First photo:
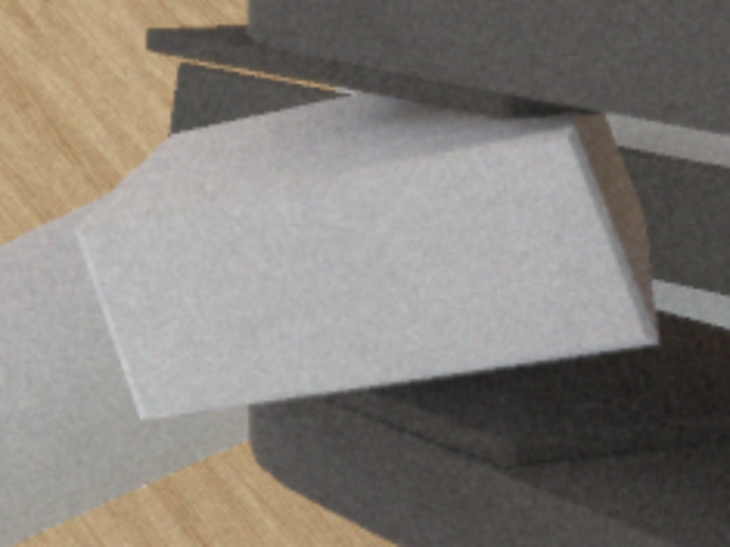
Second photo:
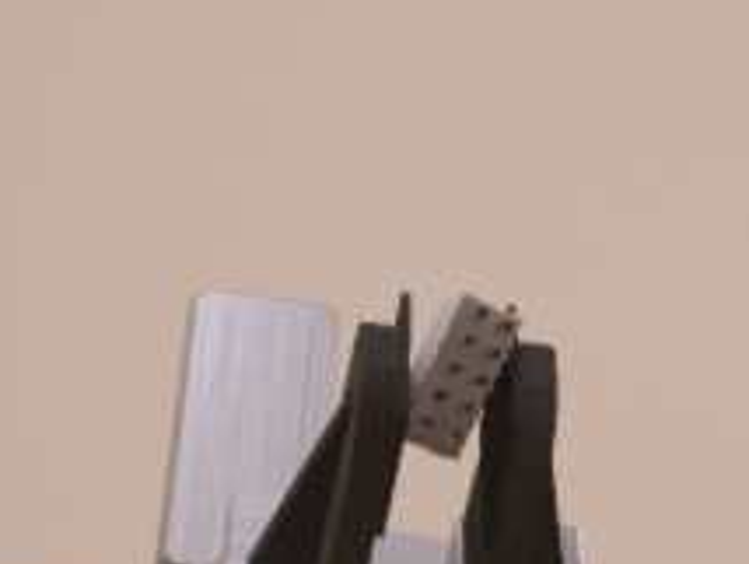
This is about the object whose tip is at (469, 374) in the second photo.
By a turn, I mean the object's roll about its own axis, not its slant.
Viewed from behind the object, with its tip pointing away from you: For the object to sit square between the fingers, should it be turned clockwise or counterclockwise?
Clockwise
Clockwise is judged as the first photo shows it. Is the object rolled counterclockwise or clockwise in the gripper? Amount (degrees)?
19° counterclockwise
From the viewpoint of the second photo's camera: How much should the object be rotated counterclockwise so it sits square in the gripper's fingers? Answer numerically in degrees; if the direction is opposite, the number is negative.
19
